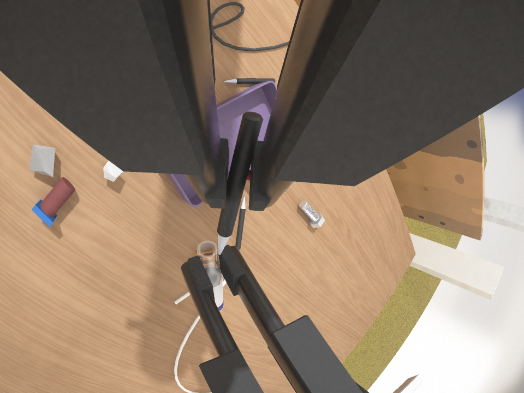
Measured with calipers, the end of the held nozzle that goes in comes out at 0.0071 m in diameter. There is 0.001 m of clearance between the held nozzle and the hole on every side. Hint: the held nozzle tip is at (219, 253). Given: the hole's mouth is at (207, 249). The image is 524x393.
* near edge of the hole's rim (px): (207, 255)
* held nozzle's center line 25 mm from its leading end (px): (226, 222)
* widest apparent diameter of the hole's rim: 16 px
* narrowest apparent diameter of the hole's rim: 13 px
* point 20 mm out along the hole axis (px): (205, 228)
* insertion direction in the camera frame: [-0.11, 0.69, 0.71]
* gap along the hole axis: 1.1 mm
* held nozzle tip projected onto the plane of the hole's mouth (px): (219, 254)
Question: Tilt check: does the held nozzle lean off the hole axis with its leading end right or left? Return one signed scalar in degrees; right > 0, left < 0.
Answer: -10
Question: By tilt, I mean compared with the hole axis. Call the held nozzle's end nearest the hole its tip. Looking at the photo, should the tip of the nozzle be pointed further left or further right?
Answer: It should be pointed further right.
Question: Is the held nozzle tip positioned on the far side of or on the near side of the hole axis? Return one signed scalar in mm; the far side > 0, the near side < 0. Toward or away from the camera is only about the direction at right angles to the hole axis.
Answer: -4.4
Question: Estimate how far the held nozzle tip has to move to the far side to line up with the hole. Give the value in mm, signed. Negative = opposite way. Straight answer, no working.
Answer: +4.4
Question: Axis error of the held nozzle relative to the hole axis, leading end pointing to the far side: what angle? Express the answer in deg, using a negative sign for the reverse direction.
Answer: -7
